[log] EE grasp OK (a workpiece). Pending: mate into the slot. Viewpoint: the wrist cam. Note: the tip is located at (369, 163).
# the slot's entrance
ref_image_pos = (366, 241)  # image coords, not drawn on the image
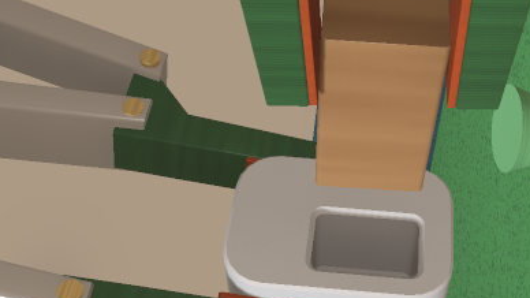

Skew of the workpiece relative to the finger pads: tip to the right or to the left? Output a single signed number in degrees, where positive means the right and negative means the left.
-4
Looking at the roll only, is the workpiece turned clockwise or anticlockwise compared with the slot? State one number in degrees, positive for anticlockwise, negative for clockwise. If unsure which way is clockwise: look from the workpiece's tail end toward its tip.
2
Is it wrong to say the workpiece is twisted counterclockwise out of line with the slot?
No
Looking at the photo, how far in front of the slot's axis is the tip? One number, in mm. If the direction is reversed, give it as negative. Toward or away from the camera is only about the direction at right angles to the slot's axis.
-6.3
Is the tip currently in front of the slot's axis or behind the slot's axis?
behind
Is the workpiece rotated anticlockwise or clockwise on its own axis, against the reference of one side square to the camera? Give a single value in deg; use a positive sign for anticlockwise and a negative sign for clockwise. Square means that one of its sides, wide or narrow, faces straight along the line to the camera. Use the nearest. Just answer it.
4
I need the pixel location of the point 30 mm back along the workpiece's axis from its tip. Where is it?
(383, 46)
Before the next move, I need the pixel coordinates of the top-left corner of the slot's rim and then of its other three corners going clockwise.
(316, 209), (419, 218), (418, 275), (309, 265)
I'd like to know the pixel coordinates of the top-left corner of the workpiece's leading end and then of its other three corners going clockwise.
(318, 136), (420, 143), (422, 192), (314, 185)
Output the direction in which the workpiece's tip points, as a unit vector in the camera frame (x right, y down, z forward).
[-0.07, 0.67, 0.74]
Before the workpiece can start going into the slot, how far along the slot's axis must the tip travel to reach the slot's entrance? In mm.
16.3 mm
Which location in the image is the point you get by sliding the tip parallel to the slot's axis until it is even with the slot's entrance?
(364, 213)
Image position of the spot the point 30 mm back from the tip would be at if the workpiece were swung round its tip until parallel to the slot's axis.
(379, 46)
